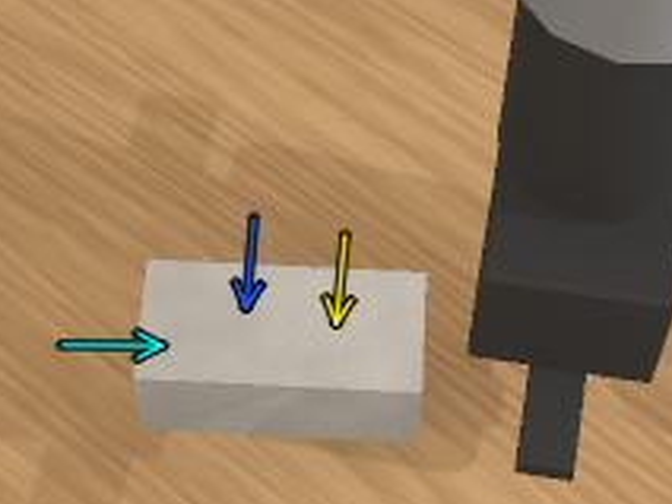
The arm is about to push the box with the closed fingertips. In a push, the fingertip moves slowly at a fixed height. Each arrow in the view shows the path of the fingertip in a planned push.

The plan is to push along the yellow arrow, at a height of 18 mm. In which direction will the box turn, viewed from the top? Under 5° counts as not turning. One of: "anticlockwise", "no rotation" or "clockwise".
clockwise

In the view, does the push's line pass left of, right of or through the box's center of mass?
Right of it

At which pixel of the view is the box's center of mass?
(282, 351)

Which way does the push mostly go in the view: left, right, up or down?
down

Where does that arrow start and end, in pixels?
From (345, 234) to (336, 323)
